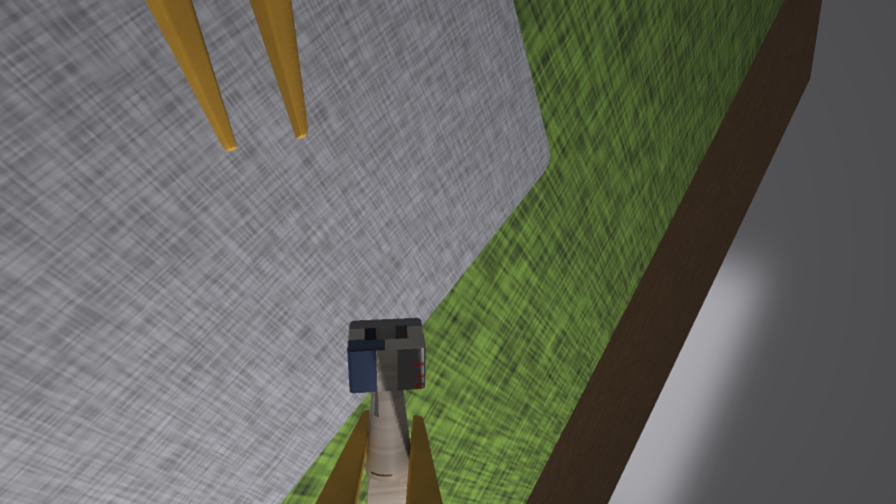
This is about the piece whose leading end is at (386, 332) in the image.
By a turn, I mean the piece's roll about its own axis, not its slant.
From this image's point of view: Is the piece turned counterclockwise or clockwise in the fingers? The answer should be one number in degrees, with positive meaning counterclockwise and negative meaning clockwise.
7
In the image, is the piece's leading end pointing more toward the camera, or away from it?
toward
